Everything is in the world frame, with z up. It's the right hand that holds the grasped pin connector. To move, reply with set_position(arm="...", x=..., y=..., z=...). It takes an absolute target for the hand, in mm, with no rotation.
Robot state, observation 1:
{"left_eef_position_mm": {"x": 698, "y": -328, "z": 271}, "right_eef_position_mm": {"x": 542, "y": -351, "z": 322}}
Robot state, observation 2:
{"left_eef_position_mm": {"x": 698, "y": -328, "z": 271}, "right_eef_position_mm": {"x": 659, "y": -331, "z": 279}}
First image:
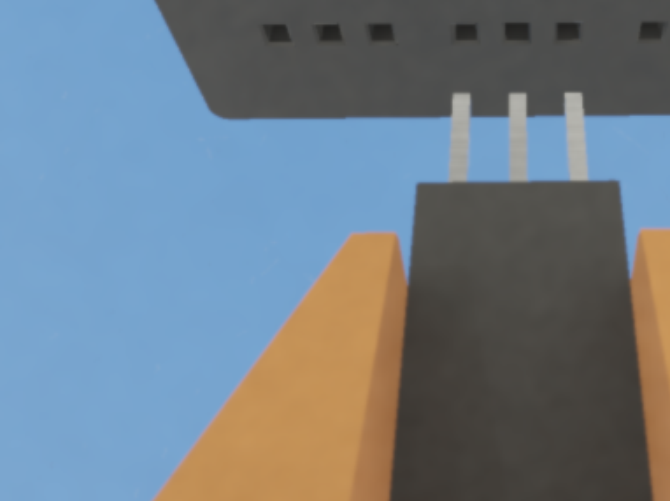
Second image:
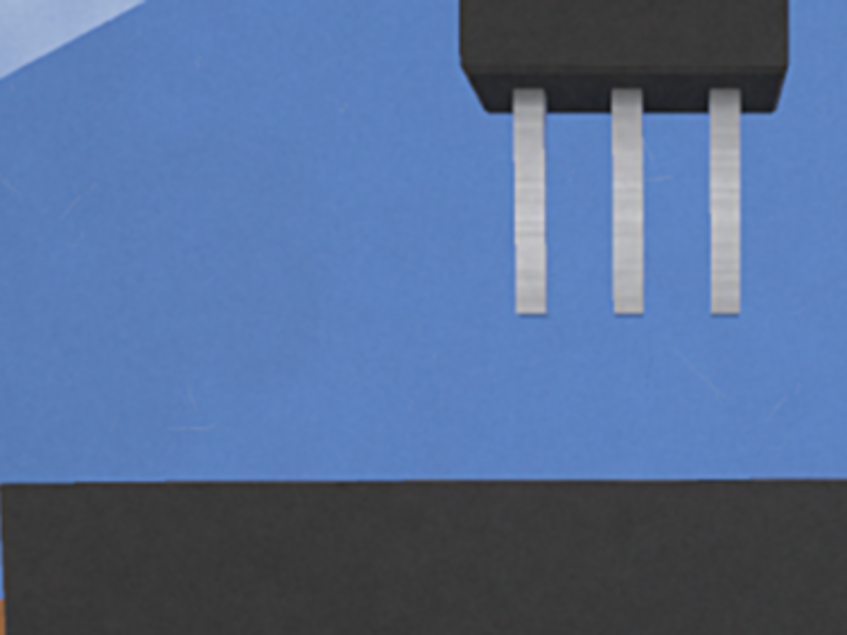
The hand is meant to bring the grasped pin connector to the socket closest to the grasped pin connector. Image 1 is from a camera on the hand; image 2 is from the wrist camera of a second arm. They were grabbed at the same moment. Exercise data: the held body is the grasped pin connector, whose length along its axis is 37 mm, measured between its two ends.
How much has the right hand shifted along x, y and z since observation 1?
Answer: {"x": 117, "y": 20, "z": -43}
